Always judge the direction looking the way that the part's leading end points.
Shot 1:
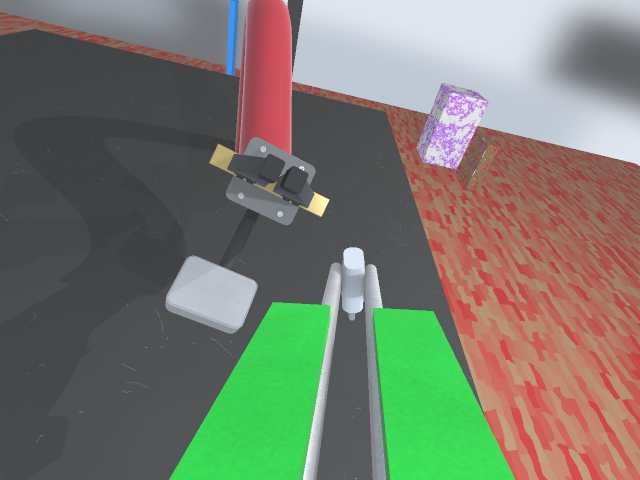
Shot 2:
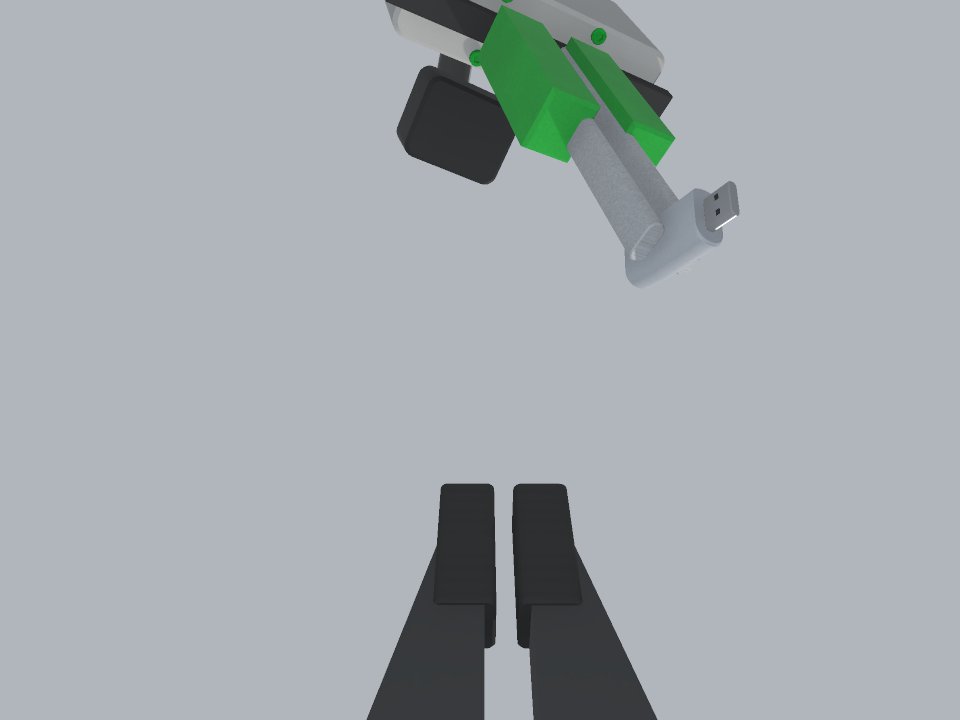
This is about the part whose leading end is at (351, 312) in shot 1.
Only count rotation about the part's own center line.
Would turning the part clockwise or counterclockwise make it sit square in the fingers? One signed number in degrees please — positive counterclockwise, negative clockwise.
-4.4
